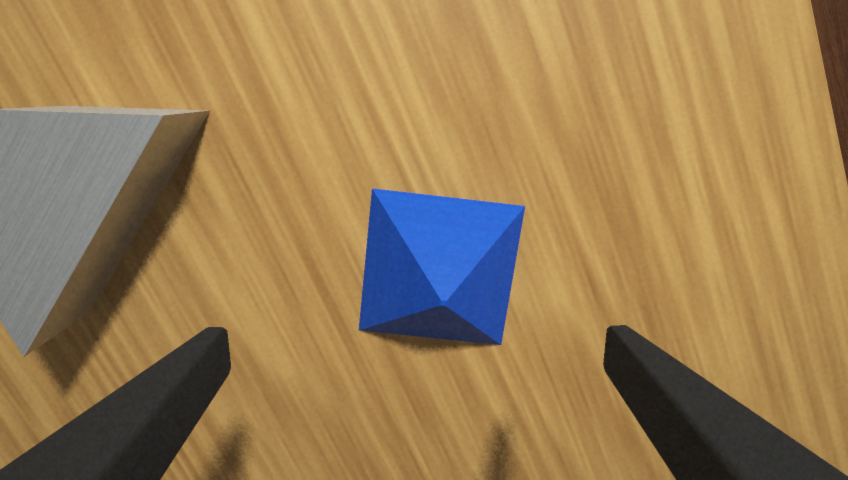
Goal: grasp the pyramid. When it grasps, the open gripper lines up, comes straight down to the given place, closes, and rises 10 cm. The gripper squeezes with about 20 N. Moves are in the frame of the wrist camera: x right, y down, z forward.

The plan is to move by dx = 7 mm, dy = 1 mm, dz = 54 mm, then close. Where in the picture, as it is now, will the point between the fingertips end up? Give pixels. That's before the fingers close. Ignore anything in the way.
[439, 318]

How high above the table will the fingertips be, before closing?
21 mm

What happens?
It slips out of the fingers as they lift.

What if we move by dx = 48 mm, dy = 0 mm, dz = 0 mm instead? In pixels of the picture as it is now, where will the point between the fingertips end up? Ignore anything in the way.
[611, 347]
